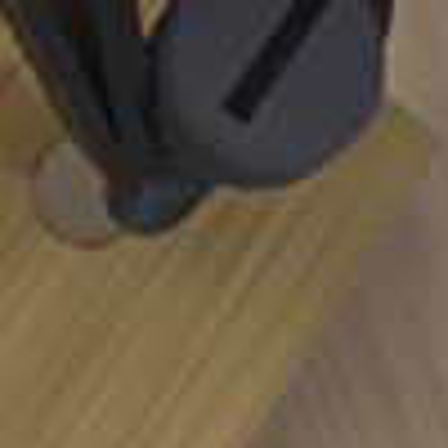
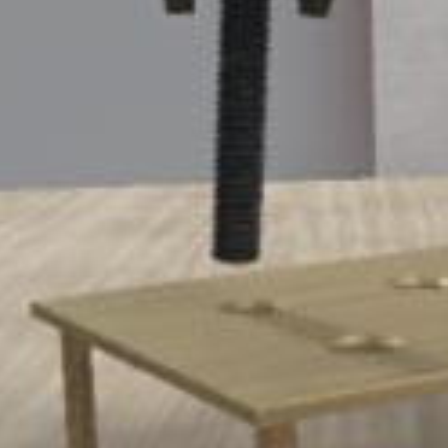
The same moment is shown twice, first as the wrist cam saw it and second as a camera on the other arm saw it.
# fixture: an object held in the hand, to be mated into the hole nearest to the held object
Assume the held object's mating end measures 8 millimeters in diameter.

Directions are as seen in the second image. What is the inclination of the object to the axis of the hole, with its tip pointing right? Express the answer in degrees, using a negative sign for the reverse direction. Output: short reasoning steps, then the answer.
Tip at [235, 257]
30 mm back along its center line: [242, 63]
If it were straight, that would be at [227, 59]
The difference has a component of 15.1 px right
At about 6.79 px/mm, that's 15.1 / 6.79 = 2.2 mm
Its tail end leans asin(2.2 / 30) = 4° that way, so its tip points left
=> -4
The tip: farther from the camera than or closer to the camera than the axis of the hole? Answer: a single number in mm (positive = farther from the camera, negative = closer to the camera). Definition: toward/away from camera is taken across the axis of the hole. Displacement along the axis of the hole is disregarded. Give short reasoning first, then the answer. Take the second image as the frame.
The second image: tip at [235, 257], hole at [253, 307]
The first image: tip at [145, 195], hole at [88, 189]
Let g be the gap along the axis, d the offset away from the second image's camera, and s the offset to the right in the second image
s ≈ -2.4 mm
In the second image it looks 7.7 mm out along the axis: 0.98 g + 0.2 d = 7.7
In the first image it looks 1.7 mm across the axis (down is positive): 0.97 d + 0.24 s = 1.7
Solving: g = 7.4 mm, d = 2.3 mm
=> 2.3
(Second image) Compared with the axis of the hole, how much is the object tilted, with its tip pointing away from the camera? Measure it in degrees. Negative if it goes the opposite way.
10
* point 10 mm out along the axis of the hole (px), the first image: [119, 182]
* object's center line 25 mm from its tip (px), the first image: [198, 138]
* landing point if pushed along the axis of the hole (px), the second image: [237, 304]
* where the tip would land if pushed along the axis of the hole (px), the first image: [121, 200]
